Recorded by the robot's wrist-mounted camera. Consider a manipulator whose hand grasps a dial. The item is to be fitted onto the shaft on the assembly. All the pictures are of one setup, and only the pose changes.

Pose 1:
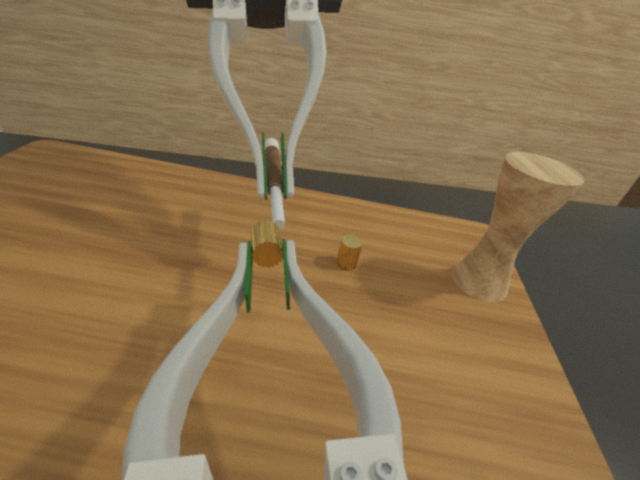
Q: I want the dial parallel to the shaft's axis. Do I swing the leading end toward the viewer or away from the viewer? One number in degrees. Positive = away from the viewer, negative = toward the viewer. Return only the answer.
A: -10
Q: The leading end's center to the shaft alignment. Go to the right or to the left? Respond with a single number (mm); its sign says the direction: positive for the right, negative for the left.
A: 7.1
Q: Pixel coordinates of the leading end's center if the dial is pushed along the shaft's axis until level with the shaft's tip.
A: (265, 226)

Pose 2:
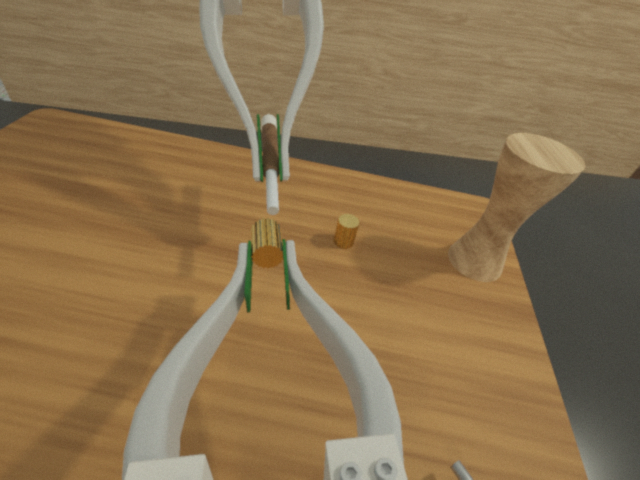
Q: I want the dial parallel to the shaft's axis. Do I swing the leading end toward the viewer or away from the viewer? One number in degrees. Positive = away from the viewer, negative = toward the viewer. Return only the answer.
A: -9
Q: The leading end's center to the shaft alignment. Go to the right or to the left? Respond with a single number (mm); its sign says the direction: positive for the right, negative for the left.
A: 3.8
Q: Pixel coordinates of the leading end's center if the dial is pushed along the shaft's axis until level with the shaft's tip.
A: (265, 211)

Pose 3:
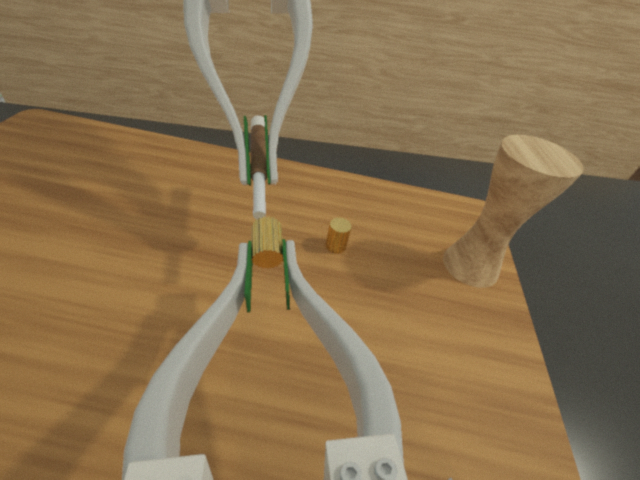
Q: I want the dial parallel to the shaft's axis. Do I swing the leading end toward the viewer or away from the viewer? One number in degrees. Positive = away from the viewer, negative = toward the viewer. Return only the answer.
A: 2
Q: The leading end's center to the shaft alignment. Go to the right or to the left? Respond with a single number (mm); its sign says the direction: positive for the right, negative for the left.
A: -3.5
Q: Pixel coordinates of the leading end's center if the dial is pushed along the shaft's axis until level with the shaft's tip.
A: (266, 216)

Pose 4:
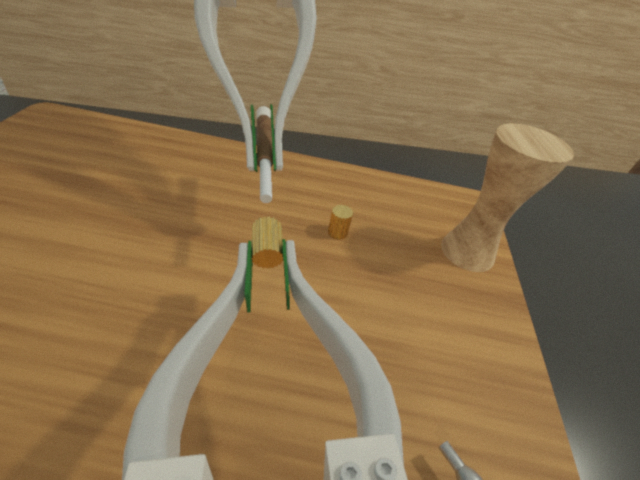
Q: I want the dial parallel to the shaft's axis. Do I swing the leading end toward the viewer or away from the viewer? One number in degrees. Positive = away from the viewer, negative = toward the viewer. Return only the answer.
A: 0
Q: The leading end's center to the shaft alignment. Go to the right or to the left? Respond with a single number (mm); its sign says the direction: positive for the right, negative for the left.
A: 0.0
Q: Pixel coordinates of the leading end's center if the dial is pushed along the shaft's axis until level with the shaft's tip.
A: (266, 198)

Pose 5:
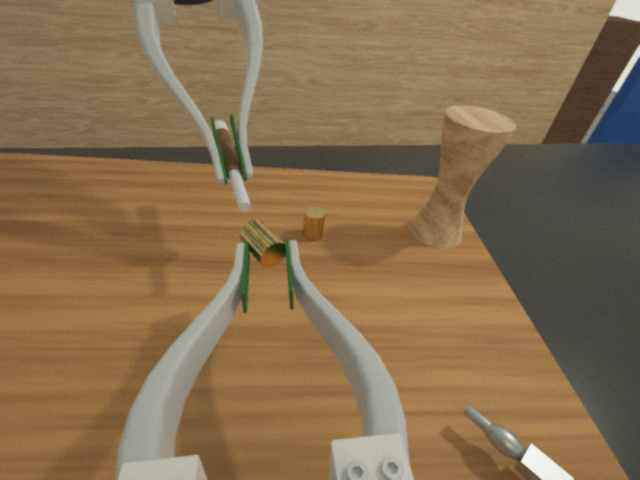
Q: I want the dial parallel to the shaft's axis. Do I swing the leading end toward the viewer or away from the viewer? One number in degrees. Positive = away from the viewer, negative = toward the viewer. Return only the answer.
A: -2
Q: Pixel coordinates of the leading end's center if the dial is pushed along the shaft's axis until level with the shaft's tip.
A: (245, 210)

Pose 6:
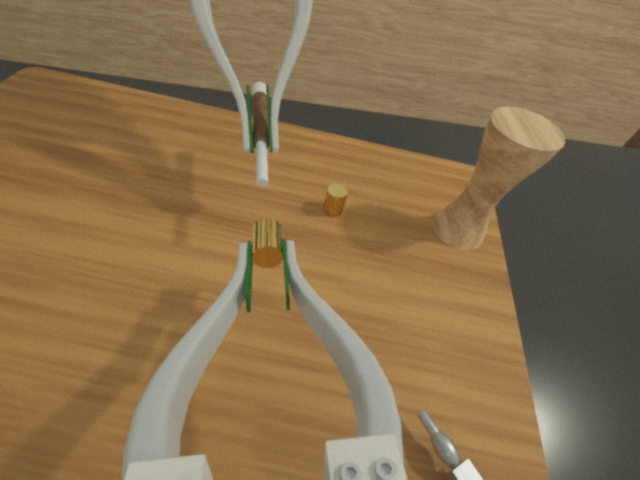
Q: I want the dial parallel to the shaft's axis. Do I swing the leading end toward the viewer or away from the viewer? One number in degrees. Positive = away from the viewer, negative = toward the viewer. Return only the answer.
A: -14
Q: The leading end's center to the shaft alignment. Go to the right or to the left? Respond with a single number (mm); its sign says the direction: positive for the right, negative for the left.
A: -1.8
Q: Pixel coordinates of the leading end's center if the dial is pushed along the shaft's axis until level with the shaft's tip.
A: (265, 182)

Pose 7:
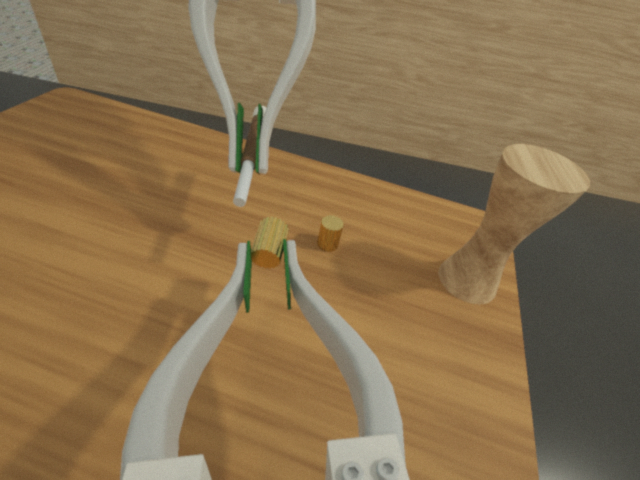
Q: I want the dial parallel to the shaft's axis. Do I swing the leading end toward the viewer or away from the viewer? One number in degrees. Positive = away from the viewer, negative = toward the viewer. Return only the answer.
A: 3
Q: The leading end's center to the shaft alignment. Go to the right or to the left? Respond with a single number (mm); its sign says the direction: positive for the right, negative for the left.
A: -19.1
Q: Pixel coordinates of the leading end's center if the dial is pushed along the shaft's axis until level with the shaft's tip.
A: (276, 211)
